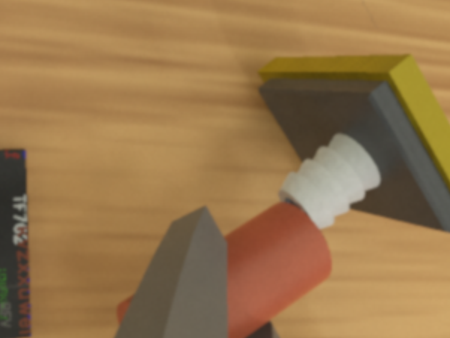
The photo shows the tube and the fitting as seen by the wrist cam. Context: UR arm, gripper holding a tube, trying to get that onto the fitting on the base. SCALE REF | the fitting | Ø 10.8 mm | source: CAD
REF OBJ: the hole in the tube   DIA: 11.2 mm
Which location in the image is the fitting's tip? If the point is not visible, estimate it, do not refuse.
(296, 211)
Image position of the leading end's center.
(300, 241)
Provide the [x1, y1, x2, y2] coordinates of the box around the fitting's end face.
[278, 190, 314, 231]
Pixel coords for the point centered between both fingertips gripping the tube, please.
(233, 285)
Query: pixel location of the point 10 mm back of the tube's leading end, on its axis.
(254, 272)
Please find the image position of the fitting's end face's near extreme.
(302, 205)
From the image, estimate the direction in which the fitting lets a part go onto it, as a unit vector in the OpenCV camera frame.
[0.74, -0.60, 0.30]
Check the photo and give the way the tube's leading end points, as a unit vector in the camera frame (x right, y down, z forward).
[0.74, -0.45, 0.50]
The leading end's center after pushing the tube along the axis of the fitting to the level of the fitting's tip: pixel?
(308, 234)
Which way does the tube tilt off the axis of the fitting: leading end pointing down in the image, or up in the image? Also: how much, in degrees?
6° down
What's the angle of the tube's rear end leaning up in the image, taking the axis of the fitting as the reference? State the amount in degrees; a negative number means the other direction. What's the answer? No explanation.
6
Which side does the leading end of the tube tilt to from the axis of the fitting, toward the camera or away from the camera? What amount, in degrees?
13° away
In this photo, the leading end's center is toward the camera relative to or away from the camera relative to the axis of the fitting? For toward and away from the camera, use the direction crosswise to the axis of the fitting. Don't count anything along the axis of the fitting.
Away
